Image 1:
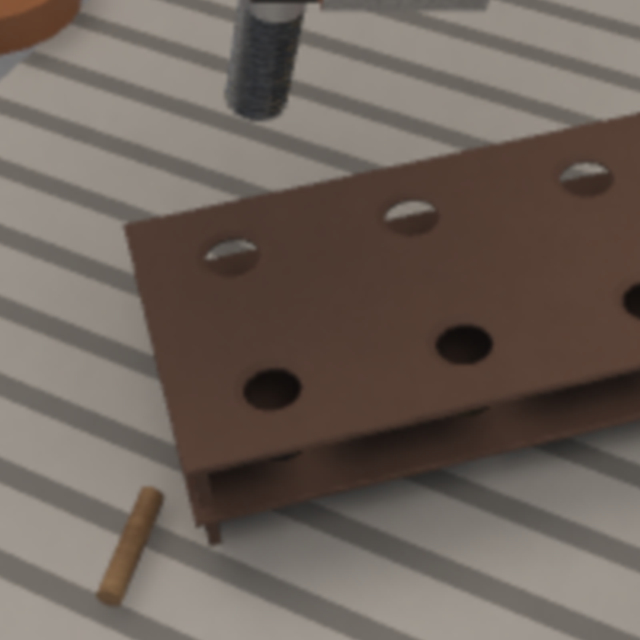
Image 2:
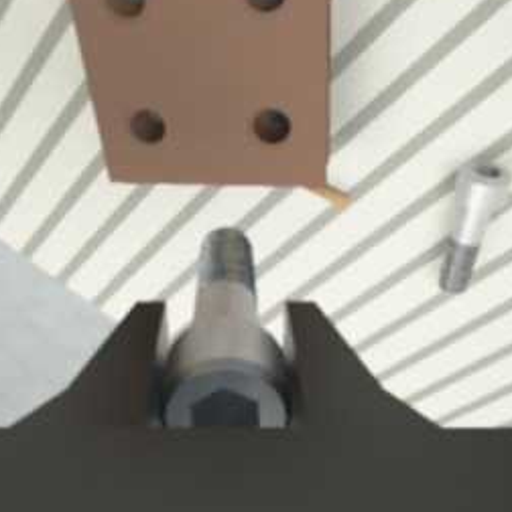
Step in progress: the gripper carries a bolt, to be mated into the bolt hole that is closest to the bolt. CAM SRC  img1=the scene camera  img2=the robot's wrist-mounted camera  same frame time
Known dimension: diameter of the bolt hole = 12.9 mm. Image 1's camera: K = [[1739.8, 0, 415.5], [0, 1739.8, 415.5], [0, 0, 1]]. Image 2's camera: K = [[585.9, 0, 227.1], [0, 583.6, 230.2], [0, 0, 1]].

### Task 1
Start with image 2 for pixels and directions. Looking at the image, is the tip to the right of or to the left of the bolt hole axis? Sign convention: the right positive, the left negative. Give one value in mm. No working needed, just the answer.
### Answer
-1.6
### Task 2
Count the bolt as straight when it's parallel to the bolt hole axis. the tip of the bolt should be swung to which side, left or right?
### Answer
right
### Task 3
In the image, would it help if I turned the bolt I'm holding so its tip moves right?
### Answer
Yes
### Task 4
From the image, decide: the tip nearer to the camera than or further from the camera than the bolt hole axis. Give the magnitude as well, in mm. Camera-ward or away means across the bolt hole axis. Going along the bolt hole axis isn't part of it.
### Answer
5.2 mm nearer
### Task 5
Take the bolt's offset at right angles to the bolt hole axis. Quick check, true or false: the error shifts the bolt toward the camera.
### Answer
True
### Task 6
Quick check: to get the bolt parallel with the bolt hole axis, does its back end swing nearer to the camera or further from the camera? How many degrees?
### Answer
14° further
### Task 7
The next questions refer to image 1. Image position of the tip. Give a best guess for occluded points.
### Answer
[255, 99]
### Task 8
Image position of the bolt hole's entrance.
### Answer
[271, 386]
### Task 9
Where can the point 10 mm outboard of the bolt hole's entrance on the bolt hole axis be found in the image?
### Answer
[266, 354]
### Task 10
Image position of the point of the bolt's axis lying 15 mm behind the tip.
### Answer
[265, 41]
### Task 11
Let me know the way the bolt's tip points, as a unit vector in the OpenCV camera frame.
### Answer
[-0.19, 0.53, 0.82]
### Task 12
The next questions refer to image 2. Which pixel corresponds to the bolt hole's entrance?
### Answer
[271, 128]
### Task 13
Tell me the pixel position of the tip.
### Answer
[226, 249]
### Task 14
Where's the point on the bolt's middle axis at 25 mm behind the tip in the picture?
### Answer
[226, 307]
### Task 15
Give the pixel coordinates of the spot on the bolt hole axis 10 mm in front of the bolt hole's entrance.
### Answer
[267, 141]
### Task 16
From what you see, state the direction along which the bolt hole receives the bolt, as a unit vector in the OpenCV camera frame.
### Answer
[0.19, -0.56, 0.81]
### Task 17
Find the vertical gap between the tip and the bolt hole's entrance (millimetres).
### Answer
76.8
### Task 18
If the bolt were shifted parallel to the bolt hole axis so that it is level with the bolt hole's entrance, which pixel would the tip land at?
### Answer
[271, 112]
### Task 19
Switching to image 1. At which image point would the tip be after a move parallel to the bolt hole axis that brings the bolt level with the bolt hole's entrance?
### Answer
[296, 381]
